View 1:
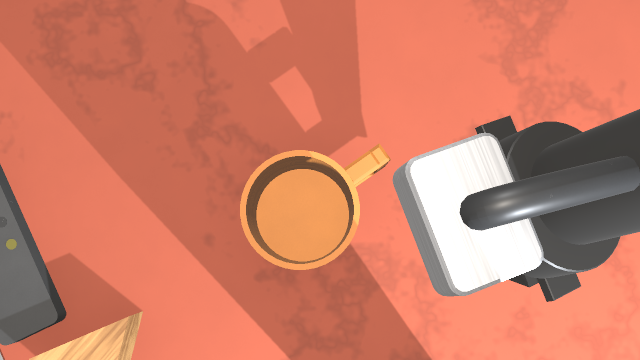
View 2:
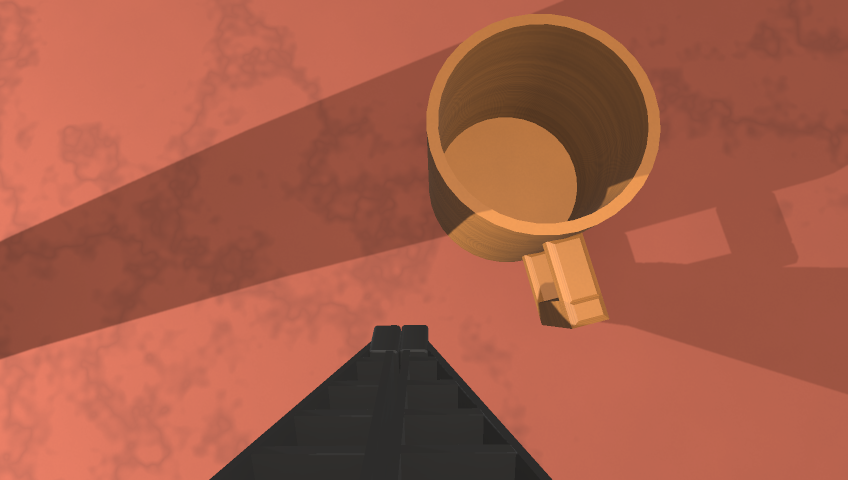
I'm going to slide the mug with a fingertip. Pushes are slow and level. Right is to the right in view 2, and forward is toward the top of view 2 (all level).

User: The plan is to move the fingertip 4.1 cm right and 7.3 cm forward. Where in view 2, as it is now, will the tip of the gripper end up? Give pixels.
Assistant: [526, 125]

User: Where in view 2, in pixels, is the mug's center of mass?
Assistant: [522, 179]

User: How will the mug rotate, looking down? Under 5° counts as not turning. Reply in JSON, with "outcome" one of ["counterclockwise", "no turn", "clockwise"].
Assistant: {"outcome": "clockwise"}

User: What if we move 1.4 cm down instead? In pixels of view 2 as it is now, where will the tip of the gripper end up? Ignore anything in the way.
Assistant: [405, 348]

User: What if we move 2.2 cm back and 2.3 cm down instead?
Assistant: [406, 411]
